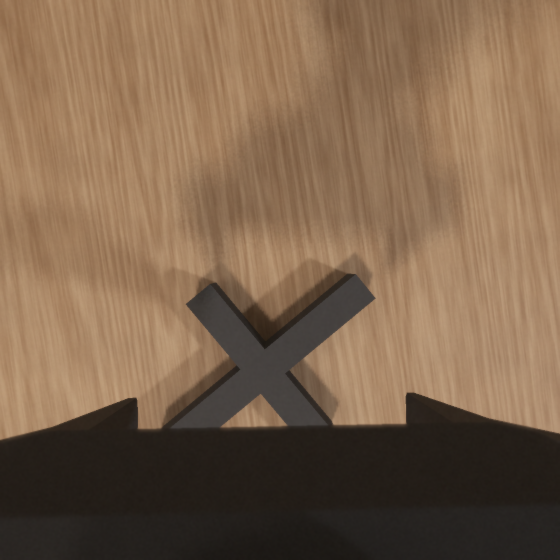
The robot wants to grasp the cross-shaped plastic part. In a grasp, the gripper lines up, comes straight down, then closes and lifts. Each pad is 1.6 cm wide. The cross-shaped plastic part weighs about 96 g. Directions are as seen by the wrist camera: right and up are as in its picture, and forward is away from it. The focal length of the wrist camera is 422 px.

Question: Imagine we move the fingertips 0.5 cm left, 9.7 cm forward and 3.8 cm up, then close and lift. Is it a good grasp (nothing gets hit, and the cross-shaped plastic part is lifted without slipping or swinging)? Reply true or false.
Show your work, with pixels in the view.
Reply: Open fingertips: [186, 298] and [347, 296]
Their height above the table: 1.0 cm
Way in: a finger hits the cross-shaped plastic part at [352, 286].
Answer: false

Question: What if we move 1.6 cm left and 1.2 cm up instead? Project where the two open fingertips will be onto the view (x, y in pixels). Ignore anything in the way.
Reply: [93, 384] and [361, 380]

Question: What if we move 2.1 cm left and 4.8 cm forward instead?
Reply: [127, 384] and [330, 381]

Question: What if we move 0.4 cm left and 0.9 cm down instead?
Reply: [127, 443] and [395, 438]
